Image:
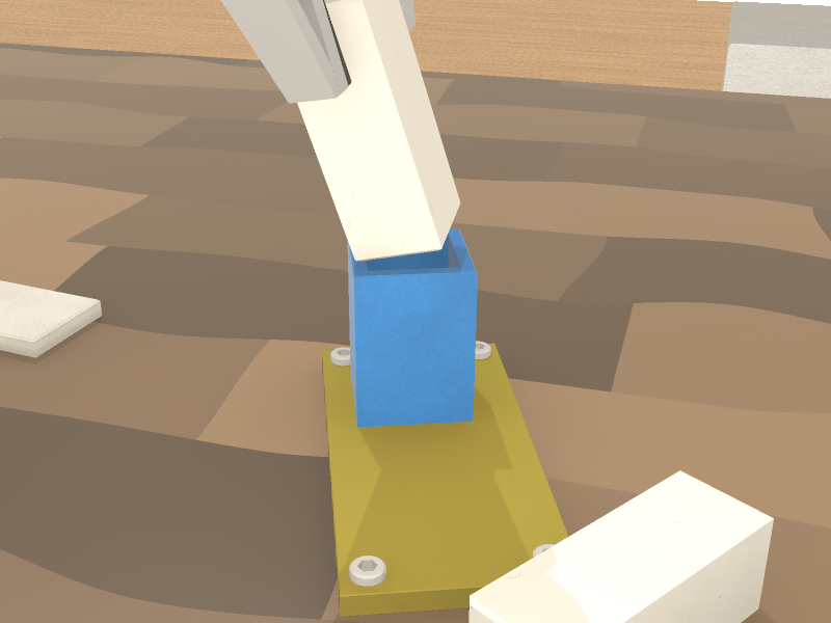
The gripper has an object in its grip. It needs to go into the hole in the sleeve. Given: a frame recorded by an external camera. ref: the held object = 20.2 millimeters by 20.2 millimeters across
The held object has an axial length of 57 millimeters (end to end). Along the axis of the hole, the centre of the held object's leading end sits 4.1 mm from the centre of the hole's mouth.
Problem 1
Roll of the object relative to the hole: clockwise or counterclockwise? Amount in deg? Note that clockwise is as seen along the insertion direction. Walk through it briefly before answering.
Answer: Across its tip, its midline runs from (371, 240) to (449, 228)
Matched to the hole, that would run from (370, 247) to (449, 221)
So it's rolled about 21° clockwise
Answer: 21° clockwise
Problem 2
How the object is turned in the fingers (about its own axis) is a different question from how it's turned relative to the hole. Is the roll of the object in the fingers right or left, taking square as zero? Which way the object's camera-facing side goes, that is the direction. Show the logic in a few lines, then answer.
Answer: Across its tip, its midline runs from (371, 240) to (449, 228)
Square in the fingers, that would run from (374, 235) to (446, 233)
So it's rolled about 12° right
Answer: Right
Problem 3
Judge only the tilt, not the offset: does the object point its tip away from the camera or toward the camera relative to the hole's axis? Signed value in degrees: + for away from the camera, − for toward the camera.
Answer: 6
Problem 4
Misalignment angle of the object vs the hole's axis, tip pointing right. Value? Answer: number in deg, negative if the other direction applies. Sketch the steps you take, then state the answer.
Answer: Tip at (409, 234)
50 mm back along its center line: (338, 21)
If it were straight, that would be at (410, 6)
The difference has a component of 71.1 px left
At about 4.93 px/mm, that's 71.1 / 4.93 = 14.4 mm
Its top leans asin(14.4 / 50) = 17° that way, so its tip points right
Answer: 17
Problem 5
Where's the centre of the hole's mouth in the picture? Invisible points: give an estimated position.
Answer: (409, 251)
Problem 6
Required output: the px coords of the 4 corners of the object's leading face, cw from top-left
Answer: (382, 219), (457, 208), (440, 250), (360, 261)
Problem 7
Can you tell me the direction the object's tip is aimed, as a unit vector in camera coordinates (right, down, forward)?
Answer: [0.28, 0.82, 0.49]
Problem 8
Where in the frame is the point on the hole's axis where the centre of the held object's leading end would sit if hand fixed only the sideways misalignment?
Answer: (409, 234)
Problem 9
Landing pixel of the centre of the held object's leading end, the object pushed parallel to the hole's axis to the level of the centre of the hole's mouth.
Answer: (409, 251)
